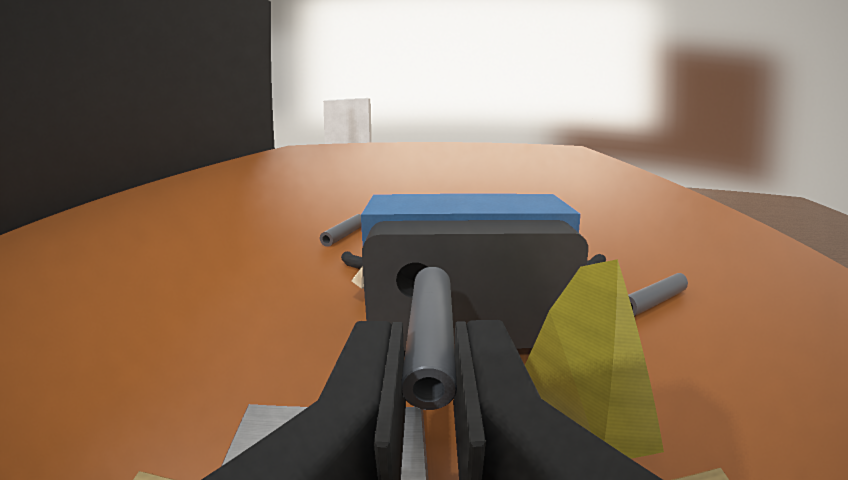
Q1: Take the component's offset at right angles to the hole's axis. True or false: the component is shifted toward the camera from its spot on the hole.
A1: True
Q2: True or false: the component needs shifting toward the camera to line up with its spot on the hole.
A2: False
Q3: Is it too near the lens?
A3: Yes
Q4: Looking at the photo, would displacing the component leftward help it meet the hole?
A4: Yes
